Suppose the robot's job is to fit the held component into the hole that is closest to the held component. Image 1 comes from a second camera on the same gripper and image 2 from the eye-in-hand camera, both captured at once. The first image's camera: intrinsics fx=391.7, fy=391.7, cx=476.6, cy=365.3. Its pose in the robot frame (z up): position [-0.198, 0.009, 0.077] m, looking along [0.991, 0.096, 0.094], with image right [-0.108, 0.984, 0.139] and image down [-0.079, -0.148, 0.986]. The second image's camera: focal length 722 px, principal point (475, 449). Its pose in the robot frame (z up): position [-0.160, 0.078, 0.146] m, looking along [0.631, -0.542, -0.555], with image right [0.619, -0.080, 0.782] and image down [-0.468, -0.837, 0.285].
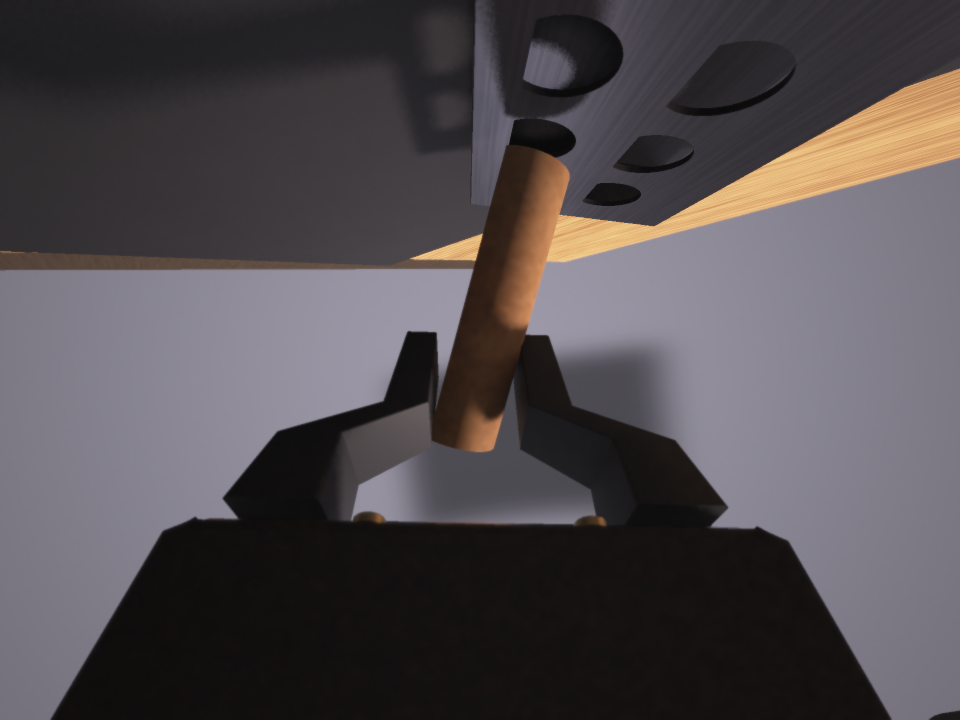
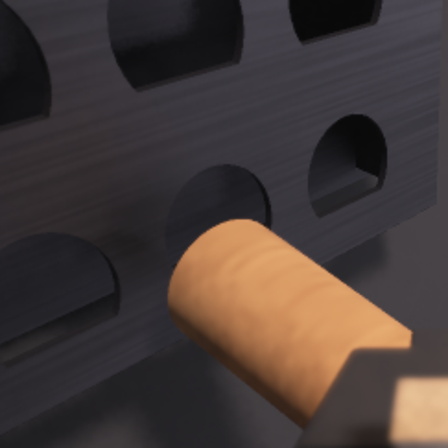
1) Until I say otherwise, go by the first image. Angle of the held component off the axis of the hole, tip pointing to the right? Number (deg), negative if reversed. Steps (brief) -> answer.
Tip at (526, 168)
50 mm back along its center line: (475, 356)
If it were straight, that would be at (504, 361)
The difference has a component of 28.5 px to the left
At about 3.73 px/mm, that's 28.5 / 3.73 = 7.6 mm
Its back end leans asin(7.6 / 50) = 9° that way, so its tip points to the right
So: 9
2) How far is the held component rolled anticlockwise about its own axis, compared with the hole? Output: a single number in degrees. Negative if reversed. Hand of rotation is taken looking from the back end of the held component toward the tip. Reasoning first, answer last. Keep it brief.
Across its tip, its midline runs from (493, 159) to (559, 178)
Matched to the hole, that would run from (493, 159) to (559, 178)
So it's rolled about 0°
So: 0
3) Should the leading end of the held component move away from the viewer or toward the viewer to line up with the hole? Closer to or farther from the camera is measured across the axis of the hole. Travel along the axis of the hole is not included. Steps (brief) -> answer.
The first image: tip at (526, 168), hole at (533, 141)
The second image: tip at (225, 280), hole at (221, 229)
Let g be the gap along the axis, d the offset away from the first image's camera, and s the offset to the right in the first image
s ≈ -1.0 mm
In the first image it looks 6.2 mm out along the axis: 0.9 g + 0.43 d = 6.2
In the second image it looks 7.2 mm across the axis (down is positive): -0.77 d - 0.63 s = 7.2
Solving: g = 11.0 mm, d = -8.5 mm
So: away
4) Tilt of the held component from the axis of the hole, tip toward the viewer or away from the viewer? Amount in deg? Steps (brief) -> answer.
If it were straight, the held component would be seen about 68° from end-on
It's seen about 67° from end-on
Its back end leans 68 - 67 = 1° toward the viewer, so its tip points away from the viewer
So: away, 1°
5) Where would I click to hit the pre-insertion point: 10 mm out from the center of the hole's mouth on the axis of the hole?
(529, 178)
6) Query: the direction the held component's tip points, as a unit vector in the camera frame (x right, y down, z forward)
[0.26, -0.96, -0.08]
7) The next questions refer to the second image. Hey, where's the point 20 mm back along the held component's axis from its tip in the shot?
(309, 344)
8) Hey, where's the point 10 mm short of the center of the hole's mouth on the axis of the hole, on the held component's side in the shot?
(259, 250)
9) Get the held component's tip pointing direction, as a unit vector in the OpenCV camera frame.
[-0.77, -0.58, 0.28]
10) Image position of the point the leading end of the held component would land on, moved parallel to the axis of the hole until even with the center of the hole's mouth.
(184, 257)
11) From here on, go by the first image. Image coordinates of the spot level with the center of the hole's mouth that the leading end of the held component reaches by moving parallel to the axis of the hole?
(532, 124)
